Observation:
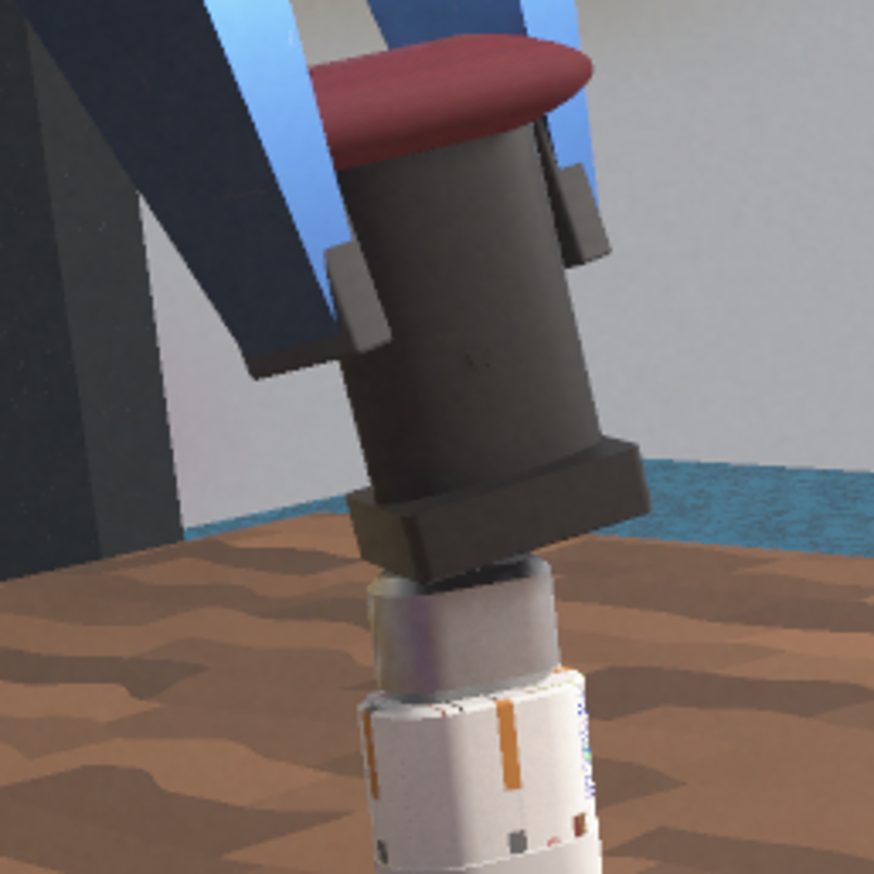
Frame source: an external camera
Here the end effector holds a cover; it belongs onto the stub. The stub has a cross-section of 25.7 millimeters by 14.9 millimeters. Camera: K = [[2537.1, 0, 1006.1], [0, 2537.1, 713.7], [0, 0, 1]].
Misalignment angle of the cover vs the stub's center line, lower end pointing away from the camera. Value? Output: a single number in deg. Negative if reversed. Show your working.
If it were straight, the cover would be seen about 80° from end-on
It's seen about 76° from end-on
Its tail end leans 80 - 76 = 4° nearer to the camera, so its lower end points further from the camera
=> 4
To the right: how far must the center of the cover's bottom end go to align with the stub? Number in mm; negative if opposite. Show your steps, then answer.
Lower end at (507, 535), stub at (458, 564)
Gap along the axis ≈ 2.9 mm
Pushed straight on, it lands at (509, 556)
Its miss has a component of 51.5 px to the right
Scale that way ≈ 7.48 px/mm
Offset = 51.5 / 7.48 = 6.9 mm
=> -6.9
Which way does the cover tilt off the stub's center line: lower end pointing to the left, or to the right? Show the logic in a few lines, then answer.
Lower end at (507, 535)
50 mm back along its center line: (418, 170)
If it were straight, that would be at (469, 162)
The difference has a component of 51.5 px to the left
At about 7.79 px/mm, that's 51.5 / 7.79 = 6.6 mm
Its tail end leans asin(6.6 / 50) = 8° that way, so its lower end points to the right
=> right
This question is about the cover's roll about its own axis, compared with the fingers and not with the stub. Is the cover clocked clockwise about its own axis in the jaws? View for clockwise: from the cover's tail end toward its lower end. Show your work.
Across its lower end, its midline runs from (389, 572) to (619, 500)
Square in the fingers, that would run from (426, 577) to (581, 496)
So it's rolled about 29° clockwise
=> yes
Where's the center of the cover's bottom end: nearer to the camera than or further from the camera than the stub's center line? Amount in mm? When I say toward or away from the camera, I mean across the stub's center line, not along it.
Unclear from this view: probably between 6.0 mm nearer and 6.0 mm further. A closer look or another angle would help.
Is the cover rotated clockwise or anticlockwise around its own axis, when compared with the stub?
clockwise
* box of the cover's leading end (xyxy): [358, 489, 657, 586]
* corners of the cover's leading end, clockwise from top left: (358, 559), (583, 489), (657, 511), (422, 586)
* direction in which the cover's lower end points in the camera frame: [0.16, 0.93, 0.34]
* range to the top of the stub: 35.3 cm
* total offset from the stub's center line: 7.4 mm
